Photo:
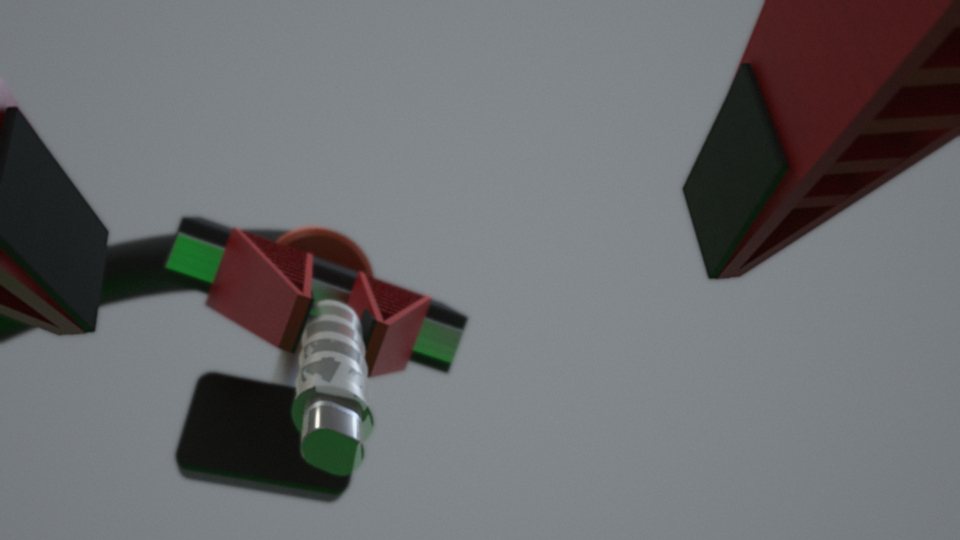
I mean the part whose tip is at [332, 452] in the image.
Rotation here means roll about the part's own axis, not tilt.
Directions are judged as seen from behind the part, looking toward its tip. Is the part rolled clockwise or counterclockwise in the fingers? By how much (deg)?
7° counterclockwise

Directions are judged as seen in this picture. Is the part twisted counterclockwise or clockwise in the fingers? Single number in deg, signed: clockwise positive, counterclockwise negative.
7

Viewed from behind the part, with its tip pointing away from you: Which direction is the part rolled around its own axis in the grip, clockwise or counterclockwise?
counterclockwise

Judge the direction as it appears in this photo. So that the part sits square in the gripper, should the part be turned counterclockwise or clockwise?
counterclockwise
